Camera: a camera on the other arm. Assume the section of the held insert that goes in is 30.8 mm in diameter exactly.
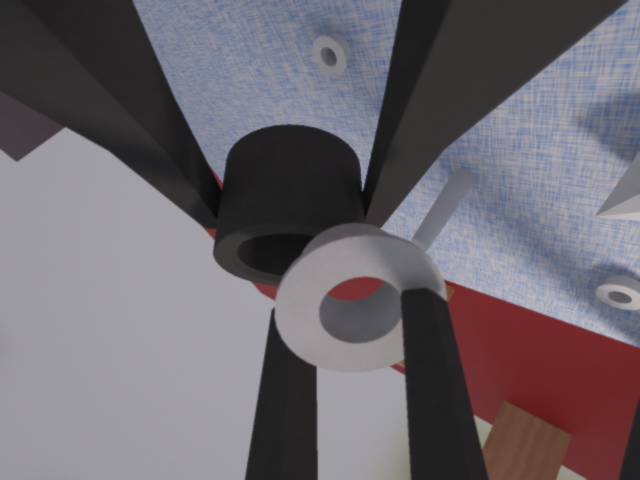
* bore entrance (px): x=291, y=261
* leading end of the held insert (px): x=351, y=271
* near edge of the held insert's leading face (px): x=351, y=223
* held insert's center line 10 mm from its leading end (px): x=356, y=293
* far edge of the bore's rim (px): x=294, y=280
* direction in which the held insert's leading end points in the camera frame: [-0.06, -0.47, 0.88]
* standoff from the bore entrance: 10.2 mm
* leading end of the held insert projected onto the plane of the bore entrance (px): x=349, y=239
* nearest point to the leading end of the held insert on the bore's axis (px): x=290, y=290
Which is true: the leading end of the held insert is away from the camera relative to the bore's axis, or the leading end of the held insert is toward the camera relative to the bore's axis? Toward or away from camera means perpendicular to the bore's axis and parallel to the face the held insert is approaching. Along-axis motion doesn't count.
toward
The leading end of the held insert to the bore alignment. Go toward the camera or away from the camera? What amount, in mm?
15.9 mm away
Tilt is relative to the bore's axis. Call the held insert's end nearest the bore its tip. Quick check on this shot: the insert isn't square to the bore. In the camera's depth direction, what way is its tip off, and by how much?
Away from the camera, 34.5°
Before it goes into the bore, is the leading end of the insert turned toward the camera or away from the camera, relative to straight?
away
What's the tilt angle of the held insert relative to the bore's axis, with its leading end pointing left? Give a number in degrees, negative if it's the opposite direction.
+2.9
